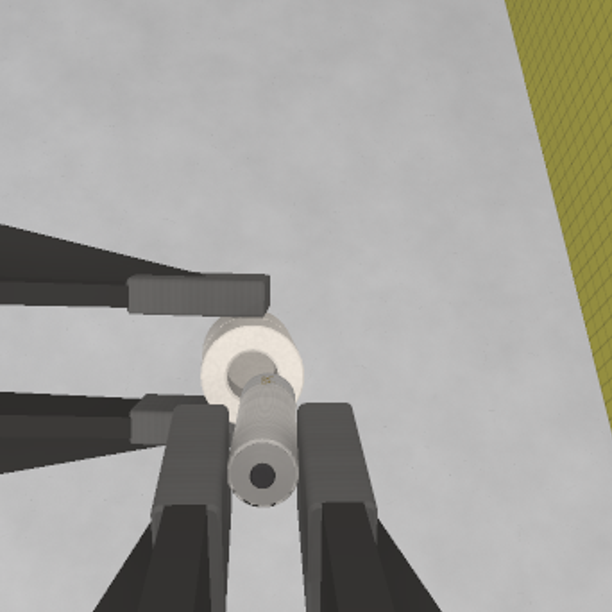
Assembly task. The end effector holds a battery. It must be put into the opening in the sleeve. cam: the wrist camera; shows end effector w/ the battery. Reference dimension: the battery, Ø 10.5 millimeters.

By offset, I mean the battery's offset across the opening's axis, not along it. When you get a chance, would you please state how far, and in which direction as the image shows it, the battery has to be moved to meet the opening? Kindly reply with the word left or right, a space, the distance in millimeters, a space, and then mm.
left 2.0 mm
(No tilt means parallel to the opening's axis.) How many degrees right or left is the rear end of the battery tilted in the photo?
4° left.
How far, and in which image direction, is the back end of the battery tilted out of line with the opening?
4° to the left
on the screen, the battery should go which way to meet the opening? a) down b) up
a
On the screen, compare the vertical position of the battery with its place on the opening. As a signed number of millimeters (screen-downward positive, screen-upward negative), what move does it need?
+1.1 mm
